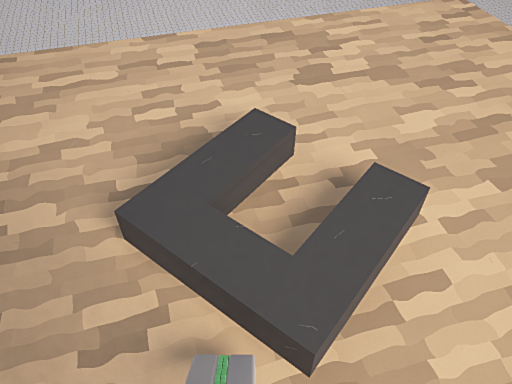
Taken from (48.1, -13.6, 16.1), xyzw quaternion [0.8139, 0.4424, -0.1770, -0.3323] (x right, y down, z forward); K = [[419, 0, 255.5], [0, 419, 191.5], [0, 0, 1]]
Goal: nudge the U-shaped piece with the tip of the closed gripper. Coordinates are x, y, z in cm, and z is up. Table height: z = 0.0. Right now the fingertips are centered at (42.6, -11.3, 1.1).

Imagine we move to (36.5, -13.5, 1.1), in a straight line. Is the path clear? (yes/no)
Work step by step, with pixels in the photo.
Path of the gripper's tip: (224, 368) to (104, 273)
Height above the table: 1.1 cm to 1.1 cm
Nothing is in the way.
Answer: yes

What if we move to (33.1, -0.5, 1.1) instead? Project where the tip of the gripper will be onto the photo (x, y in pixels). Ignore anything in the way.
(303, 129)

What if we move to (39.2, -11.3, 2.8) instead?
(176, 273)
